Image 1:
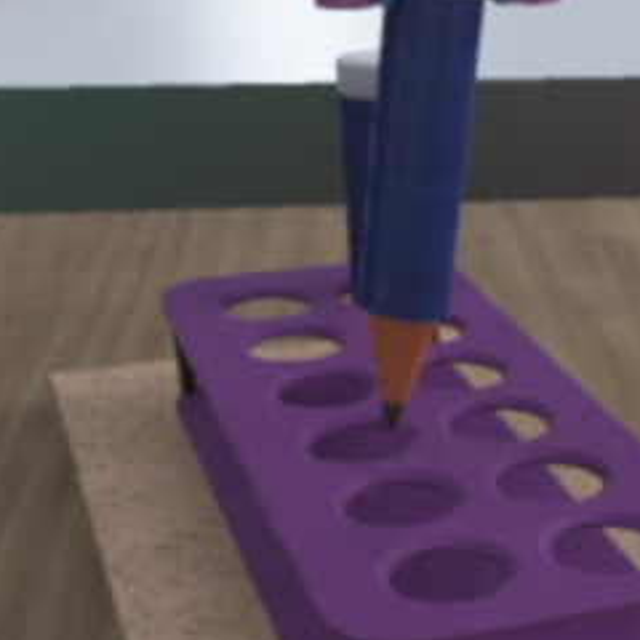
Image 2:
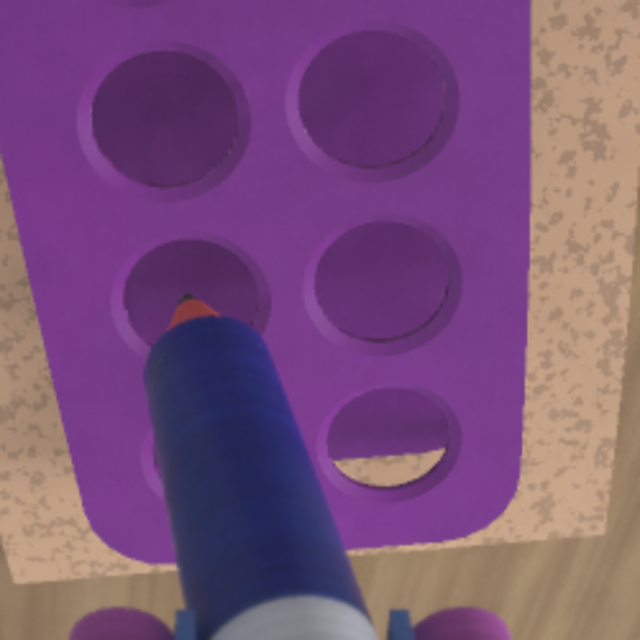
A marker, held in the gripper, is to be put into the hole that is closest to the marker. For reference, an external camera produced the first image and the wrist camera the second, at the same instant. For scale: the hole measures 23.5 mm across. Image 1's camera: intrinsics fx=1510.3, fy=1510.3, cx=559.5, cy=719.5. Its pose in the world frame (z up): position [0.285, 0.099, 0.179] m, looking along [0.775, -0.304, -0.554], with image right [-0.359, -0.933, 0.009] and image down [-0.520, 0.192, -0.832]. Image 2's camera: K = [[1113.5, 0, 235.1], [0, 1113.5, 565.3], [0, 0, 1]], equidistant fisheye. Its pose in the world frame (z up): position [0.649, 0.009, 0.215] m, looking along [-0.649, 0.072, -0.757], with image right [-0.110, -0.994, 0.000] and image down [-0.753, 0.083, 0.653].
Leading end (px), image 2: (187, 298)
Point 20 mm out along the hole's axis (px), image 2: (186, 363)
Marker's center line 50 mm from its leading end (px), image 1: (416, 177)
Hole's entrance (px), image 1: (399, 497)
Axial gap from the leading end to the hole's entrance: 12.1 mm
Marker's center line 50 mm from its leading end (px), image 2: (236, 474)
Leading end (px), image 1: (390, 428)
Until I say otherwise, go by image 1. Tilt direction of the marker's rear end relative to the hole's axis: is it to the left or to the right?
Right
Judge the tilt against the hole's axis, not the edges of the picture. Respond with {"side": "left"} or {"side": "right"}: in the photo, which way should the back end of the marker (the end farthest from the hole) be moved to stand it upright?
{"side": "left"}
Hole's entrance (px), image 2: (190, 304)
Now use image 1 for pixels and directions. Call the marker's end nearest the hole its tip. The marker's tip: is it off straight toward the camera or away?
Toward, by 3°.
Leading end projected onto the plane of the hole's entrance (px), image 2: (189, 265)
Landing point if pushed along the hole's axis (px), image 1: (393, 482)
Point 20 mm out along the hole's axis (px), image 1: (394, 405)
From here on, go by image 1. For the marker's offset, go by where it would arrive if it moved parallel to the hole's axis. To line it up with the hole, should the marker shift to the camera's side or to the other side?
the camera's side
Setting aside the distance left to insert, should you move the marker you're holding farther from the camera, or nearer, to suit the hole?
Nearer
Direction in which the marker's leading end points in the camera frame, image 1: [-0.15, 0.86, 0.49]
